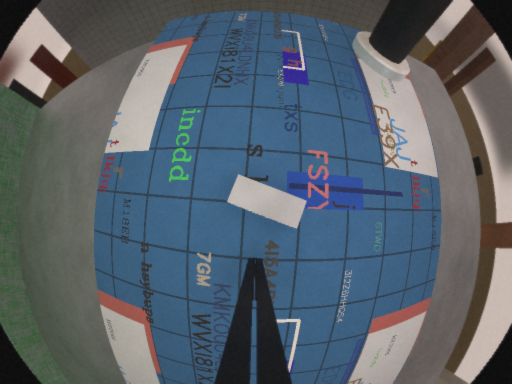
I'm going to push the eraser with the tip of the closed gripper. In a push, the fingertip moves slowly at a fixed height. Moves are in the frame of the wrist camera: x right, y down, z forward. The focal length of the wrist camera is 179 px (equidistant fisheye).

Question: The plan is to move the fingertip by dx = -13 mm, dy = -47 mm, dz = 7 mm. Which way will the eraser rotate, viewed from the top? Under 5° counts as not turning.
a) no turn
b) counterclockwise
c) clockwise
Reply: c
